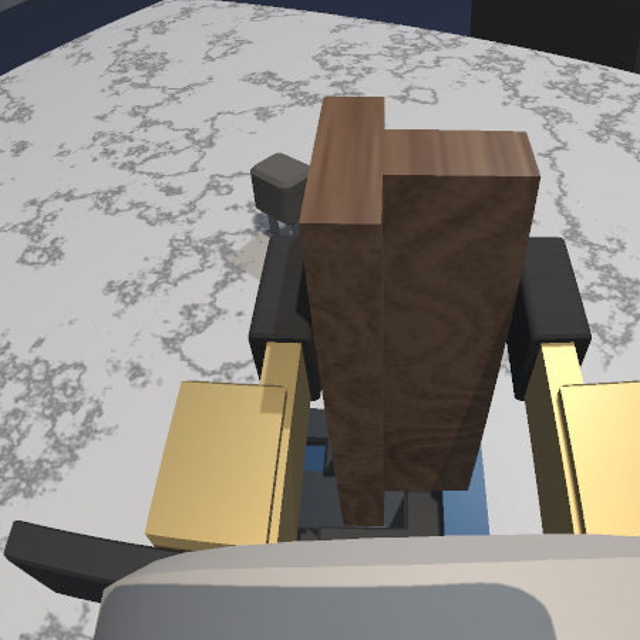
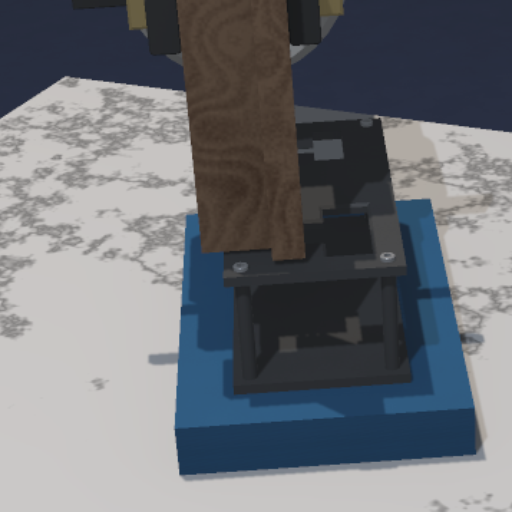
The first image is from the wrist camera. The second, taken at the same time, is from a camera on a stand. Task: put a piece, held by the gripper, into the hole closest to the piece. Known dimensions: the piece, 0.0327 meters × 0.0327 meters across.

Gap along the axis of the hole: 1.1 mm
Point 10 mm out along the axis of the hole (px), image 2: (311, 203)
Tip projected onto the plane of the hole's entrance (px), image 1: (406, 473)
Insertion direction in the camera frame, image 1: [0.01, 0.81, 0.59]
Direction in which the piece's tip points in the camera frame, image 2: [0.06, 0.90, 0.44]
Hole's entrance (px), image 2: (312, 231)
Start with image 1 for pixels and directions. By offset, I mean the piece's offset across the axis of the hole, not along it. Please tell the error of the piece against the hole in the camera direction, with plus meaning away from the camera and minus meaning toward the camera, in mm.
+6.5 mm
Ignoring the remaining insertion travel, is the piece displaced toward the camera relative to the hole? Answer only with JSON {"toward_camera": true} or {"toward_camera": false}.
{"toward_camera": false}
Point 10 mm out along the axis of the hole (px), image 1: (331, 480)
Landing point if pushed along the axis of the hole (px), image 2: (253, 245)
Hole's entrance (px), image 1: (333, 497)
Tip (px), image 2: (253, 242)
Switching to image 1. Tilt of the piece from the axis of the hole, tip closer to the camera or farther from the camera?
Farther
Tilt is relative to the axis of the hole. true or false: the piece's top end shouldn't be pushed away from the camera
false
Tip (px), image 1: (406, 471)
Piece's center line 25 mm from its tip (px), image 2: (246, 168)
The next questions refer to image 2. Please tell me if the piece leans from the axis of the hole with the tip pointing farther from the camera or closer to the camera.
Closer
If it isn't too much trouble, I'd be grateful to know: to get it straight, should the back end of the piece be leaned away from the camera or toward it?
Toward
